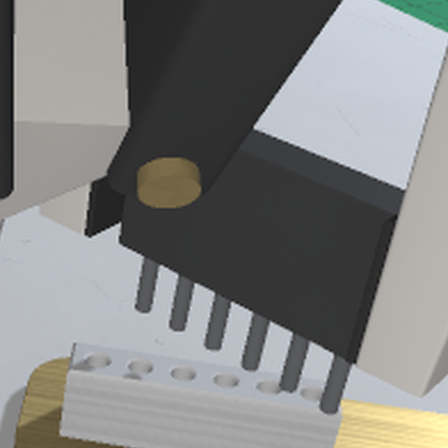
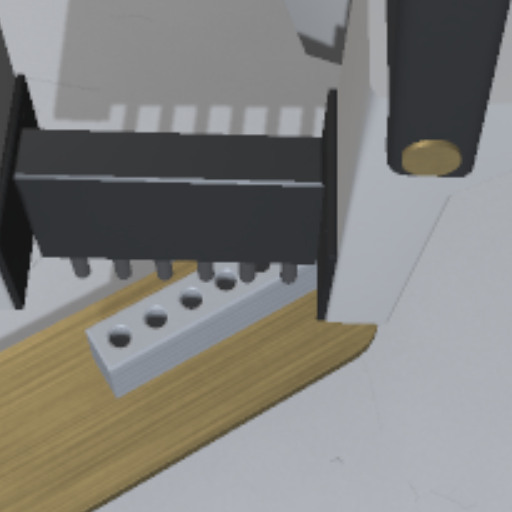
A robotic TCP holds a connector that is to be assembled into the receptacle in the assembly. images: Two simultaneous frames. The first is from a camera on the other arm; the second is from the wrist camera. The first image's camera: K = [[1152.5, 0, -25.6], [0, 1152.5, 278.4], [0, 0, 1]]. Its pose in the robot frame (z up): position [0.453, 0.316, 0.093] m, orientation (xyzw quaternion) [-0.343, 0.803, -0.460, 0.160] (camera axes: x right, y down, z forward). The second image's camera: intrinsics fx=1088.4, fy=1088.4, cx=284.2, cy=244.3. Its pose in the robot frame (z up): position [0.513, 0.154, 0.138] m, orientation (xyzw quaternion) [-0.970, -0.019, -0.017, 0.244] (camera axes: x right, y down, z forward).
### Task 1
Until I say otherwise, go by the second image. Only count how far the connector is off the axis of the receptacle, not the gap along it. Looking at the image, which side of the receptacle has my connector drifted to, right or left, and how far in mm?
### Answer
Left, 2.8 mm
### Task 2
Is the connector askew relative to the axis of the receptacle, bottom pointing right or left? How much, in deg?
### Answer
1° right
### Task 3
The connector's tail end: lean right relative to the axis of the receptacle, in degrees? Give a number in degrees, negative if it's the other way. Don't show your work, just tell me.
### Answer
-1
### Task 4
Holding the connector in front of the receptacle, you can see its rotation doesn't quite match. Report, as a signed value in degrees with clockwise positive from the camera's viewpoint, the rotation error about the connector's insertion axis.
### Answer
+33 degrees
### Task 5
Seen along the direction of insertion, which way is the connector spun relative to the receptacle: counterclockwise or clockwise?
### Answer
It's spun clockwise.
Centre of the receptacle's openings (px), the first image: [203, 376]
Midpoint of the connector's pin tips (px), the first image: [230, 356]
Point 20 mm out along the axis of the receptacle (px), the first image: [233, 229]
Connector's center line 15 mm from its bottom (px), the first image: [256, 245]
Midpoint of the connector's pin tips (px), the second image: [185, 274]
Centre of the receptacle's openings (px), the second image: [209, 289]
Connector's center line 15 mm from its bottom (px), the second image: [177, 212]
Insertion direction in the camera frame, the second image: [-0.04, 0.47, 0.88]
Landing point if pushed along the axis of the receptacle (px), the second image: [186, 289]
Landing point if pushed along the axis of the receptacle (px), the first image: [224, 386]
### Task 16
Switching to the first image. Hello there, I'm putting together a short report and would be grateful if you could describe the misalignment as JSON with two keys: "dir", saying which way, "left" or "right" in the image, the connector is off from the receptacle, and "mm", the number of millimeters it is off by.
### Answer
{"dir": "right", "mm": 2.6}
